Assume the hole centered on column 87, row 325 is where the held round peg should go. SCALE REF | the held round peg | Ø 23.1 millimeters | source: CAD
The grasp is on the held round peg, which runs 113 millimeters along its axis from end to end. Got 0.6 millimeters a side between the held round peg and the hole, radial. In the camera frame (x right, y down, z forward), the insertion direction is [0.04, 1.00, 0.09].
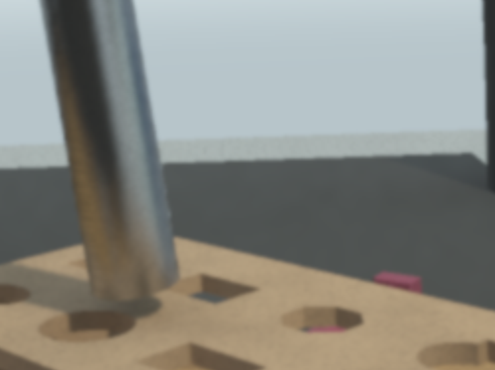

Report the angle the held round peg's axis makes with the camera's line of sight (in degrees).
72°

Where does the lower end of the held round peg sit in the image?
x=135, y=283

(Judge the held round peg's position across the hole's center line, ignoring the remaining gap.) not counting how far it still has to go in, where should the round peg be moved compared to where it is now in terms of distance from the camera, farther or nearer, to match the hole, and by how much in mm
nearer, 8.2 mm

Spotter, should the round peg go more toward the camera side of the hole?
Yes

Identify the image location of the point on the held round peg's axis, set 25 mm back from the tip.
x=119, y=189

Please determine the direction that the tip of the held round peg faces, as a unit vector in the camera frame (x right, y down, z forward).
[0.16, 0.98, 0.14]

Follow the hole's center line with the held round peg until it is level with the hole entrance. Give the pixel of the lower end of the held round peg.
x=136, y=312

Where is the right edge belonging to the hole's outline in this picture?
x=136, y=322

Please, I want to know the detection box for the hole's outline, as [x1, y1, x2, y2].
[38, 310, 136, 342]

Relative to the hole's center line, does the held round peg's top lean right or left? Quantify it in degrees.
left, 7°

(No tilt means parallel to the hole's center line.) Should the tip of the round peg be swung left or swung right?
It should be swung left.

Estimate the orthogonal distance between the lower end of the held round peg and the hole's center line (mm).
15.0 mm
